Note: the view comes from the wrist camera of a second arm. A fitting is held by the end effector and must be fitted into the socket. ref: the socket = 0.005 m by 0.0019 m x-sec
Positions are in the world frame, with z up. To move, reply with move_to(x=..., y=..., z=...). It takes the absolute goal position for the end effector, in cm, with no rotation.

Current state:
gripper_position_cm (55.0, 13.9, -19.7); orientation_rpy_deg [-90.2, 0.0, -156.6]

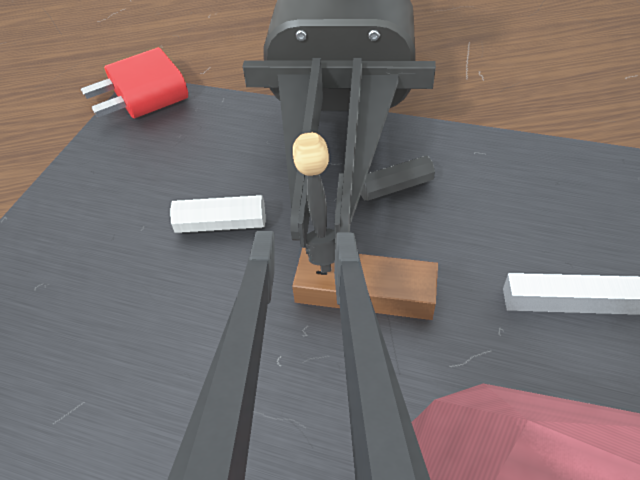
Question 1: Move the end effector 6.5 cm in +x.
move_to(x=61.5, y=13.9, z=-19.7)
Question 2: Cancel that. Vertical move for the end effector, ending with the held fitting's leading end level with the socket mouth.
move_to(x=55.0, y=13.9, z=-20.0)
